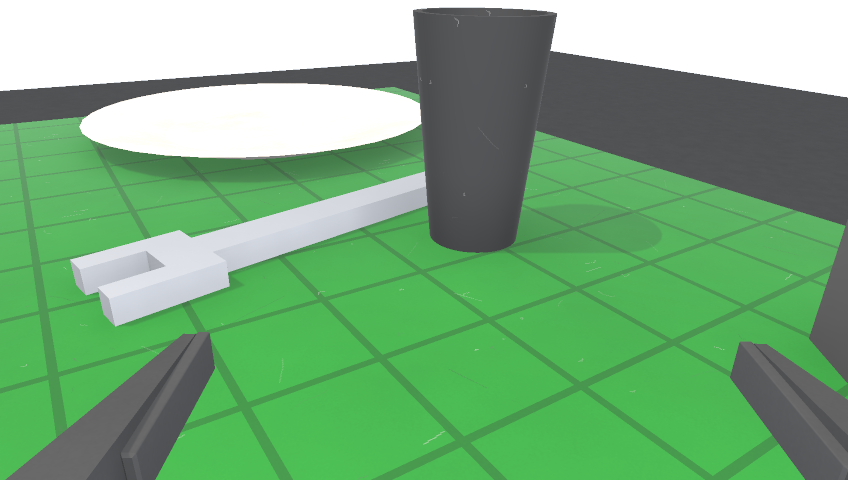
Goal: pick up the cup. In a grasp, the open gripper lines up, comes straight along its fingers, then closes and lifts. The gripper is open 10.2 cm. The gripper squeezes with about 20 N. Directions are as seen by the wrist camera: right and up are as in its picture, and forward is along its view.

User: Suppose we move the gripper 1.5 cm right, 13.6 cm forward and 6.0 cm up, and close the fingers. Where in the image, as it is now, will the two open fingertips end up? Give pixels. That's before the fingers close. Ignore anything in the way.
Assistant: (360, 148) and (602, 152)

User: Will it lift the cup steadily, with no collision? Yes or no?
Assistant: No
